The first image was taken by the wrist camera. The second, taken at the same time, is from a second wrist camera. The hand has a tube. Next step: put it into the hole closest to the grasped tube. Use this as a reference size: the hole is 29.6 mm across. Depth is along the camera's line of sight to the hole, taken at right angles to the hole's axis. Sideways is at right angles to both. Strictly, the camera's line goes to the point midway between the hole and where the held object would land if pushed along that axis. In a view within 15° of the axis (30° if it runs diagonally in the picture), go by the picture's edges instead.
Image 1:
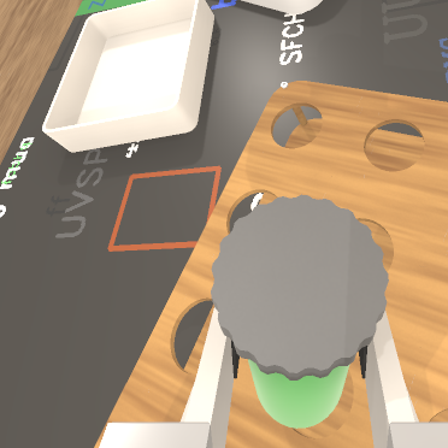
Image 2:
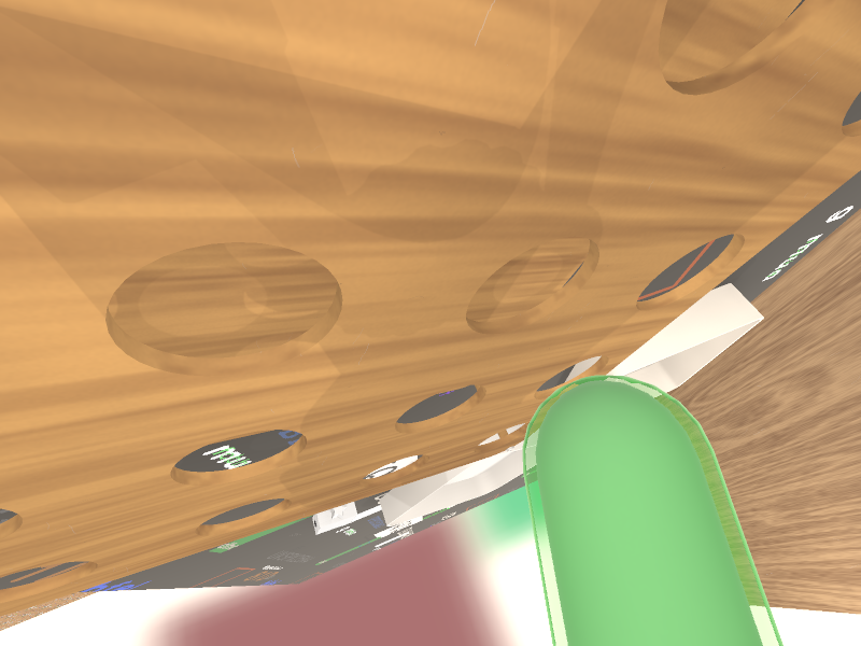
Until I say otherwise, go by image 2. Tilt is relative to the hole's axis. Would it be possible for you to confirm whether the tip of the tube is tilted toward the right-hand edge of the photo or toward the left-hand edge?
It is tilted toward the right-hand edge.
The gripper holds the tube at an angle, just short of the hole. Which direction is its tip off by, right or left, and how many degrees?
Right, 18 degrees
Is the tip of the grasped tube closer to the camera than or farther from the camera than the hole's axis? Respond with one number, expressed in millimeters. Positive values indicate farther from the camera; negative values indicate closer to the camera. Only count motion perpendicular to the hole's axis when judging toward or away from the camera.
0
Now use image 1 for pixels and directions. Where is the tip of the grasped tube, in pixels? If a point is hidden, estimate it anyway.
(299, 384)
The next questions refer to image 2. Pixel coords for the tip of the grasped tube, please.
(590, 380)
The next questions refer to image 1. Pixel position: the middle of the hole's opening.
(315, 389)
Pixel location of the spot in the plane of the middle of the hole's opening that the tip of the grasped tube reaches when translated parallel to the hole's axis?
(315, 390)
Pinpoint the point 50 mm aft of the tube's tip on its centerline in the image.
(299, 337)
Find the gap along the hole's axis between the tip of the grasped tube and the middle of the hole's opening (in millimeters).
21 mm
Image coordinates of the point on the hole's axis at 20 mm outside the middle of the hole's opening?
(300, 383)
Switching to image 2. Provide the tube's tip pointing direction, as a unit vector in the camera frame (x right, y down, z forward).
[-0.09, -0.91, 0.41]
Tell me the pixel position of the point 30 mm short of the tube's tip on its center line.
(640, 575)
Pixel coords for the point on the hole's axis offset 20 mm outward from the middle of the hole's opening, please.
(586, 375)
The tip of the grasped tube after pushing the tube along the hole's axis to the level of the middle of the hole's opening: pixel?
(532, 290)
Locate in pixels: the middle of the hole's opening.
(532, 291)
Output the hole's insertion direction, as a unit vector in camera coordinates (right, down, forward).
[-0.36, -0.79, 0.49]
